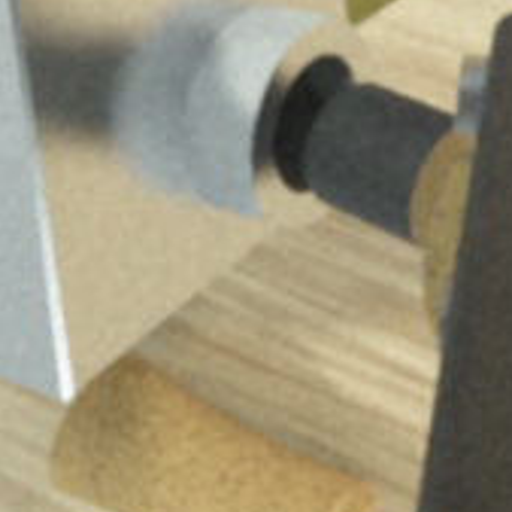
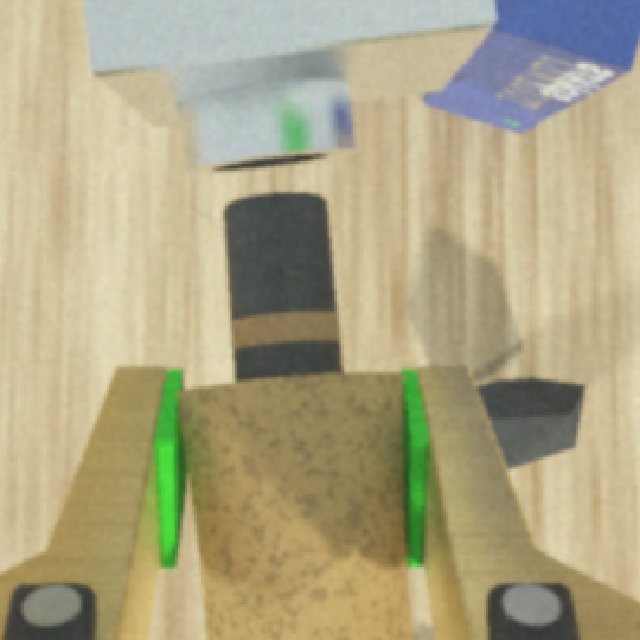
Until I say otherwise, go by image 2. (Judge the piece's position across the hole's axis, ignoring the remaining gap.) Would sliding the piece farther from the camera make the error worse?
No

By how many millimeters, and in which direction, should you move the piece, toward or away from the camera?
2 mm away from the camera

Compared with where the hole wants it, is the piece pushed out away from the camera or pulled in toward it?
Pulled in

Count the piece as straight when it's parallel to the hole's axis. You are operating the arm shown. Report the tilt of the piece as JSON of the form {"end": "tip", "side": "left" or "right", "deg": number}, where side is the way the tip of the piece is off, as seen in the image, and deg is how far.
{"end": "tip", "side": "right", "deg": 2}

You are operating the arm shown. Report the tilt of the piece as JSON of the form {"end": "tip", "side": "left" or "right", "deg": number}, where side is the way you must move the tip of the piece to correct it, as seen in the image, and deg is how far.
{"end": "tip", "side": "left", "deg": 2}

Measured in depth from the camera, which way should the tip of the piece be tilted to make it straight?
Toward the camera
